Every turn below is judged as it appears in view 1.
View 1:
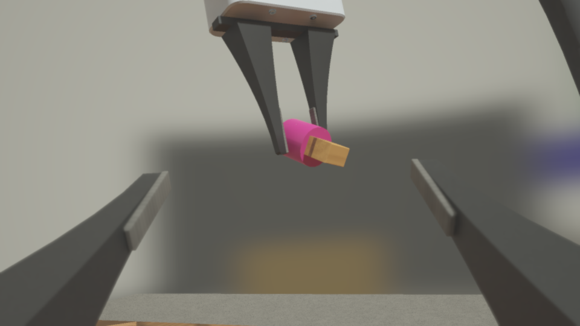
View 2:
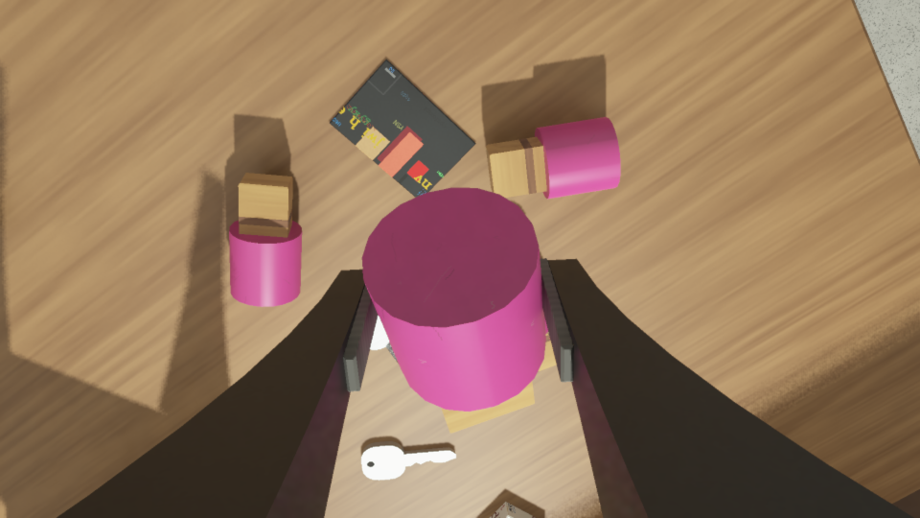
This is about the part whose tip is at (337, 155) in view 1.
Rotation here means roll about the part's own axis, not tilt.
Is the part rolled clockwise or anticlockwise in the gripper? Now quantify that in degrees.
16 degrees clockwise

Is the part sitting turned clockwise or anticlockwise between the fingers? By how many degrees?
16 degrees clockwise
